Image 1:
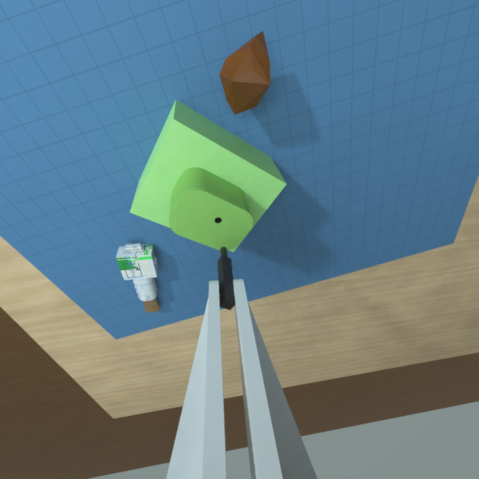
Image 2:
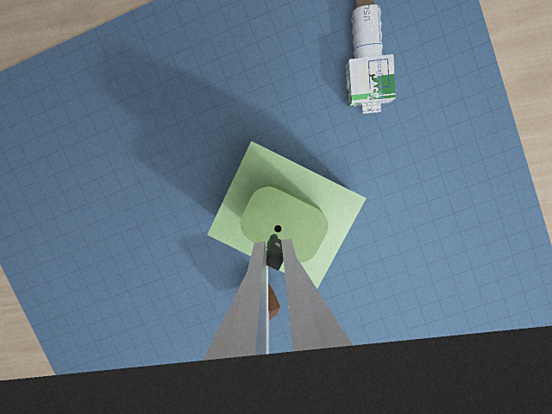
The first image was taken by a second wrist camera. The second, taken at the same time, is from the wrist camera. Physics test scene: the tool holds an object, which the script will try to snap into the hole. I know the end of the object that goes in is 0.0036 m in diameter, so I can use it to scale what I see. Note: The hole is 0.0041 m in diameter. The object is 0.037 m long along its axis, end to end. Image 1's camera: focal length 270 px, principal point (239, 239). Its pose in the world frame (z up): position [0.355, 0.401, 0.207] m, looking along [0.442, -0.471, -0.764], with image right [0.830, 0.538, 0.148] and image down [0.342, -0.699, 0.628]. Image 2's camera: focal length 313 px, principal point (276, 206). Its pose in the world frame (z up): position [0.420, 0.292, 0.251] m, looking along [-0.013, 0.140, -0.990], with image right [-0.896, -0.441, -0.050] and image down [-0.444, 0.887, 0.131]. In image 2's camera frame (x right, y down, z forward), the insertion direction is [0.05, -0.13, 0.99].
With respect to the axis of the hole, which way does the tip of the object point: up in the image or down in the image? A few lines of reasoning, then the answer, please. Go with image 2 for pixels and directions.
Tip at (274, 237)
30 mm back along its center line: (274, 256)
If it were straight, that would be at (270, 254)
The difference has a component of 2.3 px down in the image
At about 2.46 px/mm, that's 2.3 / 2.46 = 0.9 mm
Its rear end leans asin(0.9 / 30) = 2° that way, so its tip points up in the image
Answer: up
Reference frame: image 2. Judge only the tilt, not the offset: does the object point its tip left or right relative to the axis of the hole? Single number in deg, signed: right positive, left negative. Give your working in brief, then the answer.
Tip at (274, 237)
30 mm back along its center line: (274, 256)
If it were straight, that would be at (270, 254)
The difference has a component of 4.6 px right
At about 2.53 px/mm, that's 4.6 / 2.53 = 1.8 mm
Its rear end leans asin(1.8 / 30) = 3° that way, so its tip points left
Answer: -3
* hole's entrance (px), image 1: (218, 220)
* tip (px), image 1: (223, 249)
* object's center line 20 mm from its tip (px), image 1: (225, 276)
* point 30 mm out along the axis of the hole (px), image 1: (223, 254)
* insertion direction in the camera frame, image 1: [-0.15, -0.63, 0.76]
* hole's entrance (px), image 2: (277, 228)
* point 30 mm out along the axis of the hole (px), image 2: (275, 241)
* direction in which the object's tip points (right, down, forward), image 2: [-0.01, -0.16, 0.99]
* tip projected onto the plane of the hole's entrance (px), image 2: (276, 227)
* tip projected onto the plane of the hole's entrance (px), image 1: (219, 221)
